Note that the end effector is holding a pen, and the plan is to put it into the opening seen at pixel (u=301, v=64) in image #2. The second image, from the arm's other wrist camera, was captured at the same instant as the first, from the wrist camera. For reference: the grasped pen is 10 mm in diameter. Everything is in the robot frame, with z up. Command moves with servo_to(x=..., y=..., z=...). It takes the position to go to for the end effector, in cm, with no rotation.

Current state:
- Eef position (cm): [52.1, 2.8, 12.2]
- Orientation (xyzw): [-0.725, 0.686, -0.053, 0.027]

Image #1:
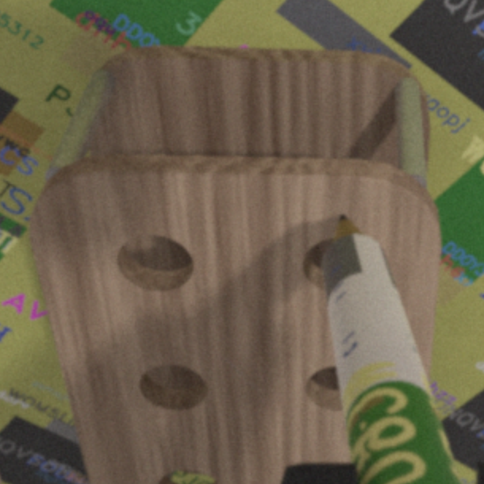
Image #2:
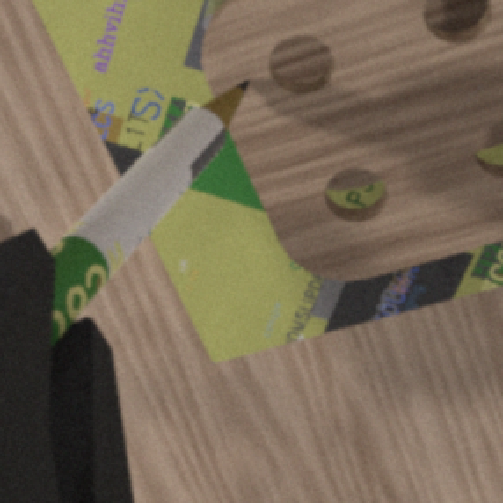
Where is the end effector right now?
[52.1, 2.8, 12.2]
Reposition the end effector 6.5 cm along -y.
servo_to(x=52.1, y=-3.7, z=12.2)
